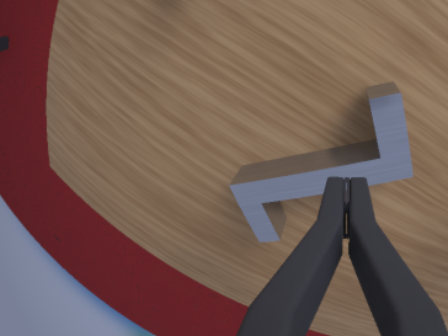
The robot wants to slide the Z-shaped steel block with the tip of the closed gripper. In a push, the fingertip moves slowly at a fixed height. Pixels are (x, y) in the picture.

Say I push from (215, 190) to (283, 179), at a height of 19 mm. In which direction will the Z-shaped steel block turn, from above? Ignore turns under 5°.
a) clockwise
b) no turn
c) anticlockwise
b
